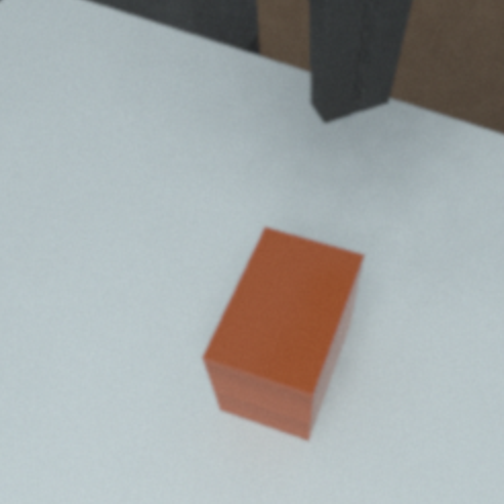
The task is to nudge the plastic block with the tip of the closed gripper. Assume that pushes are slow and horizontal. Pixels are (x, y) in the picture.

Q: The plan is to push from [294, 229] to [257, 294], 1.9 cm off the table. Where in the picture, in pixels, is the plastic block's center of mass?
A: [287, 337]

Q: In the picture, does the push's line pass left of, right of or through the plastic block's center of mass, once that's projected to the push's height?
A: Left of it

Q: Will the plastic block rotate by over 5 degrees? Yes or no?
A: Yes
